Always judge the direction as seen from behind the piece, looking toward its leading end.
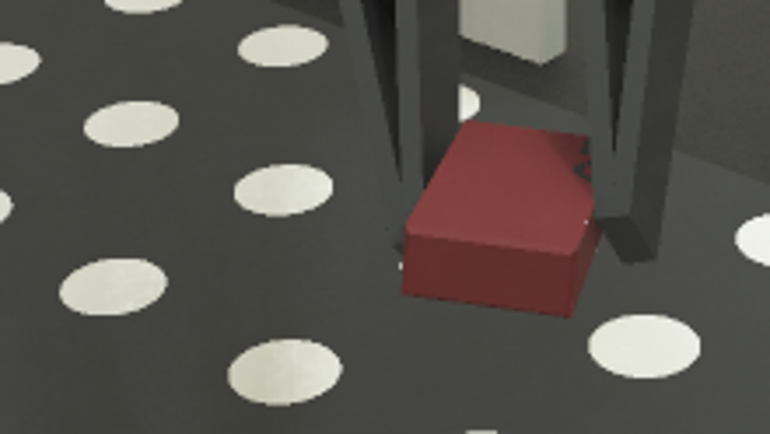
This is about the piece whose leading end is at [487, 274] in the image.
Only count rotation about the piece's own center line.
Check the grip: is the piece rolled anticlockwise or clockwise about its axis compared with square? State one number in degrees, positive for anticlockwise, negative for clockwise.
+16
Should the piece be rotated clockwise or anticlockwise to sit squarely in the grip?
clockwise
